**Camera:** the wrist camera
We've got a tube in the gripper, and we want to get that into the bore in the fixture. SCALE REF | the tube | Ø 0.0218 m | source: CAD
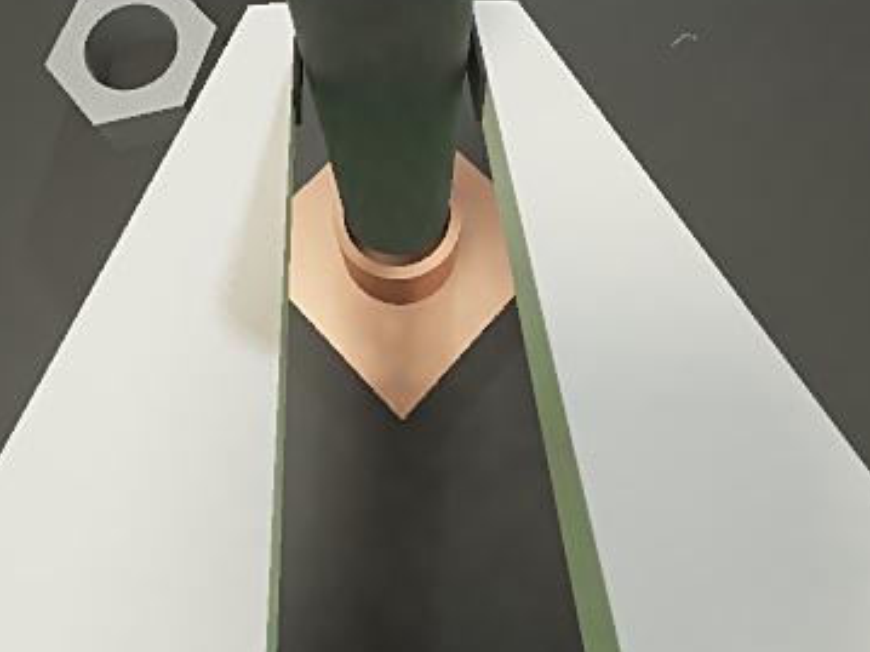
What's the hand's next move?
It's lined up and straight, so slide it straight in.
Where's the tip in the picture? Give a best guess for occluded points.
(395, 201)
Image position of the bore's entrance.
(396, 212)
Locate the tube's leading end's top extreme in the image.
(395, 150)
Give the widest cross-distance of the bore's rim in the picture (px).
107
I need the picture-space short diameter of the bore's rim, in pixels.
106
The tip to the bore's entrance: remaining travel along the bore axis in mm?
Unclear from nearly end-on: about 0 to 19 mm. A side view would settle it.
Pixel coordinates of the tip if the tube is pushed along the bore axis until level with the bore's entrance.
(396, 212)
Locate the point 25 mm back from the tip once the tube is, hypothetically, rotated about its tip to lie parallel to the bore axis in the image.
(392, 163)
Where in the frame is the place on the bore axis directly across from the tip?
(396, 201)
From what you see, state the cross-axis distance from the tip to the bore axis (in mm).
0.0
